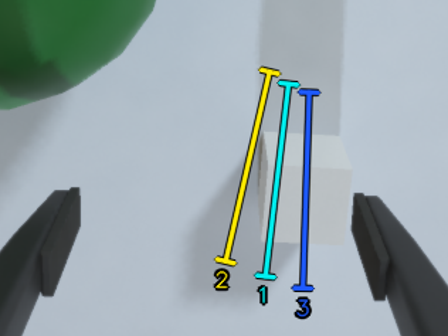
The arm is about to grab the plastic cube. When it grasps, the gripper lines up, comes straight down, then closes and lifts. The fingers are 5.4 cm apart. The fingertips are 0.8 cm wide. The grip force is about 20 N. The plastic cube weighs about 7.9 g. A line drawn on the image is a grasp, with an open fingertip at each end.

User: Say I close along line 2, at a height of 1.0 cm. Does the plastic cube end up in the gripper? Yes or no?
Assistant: No
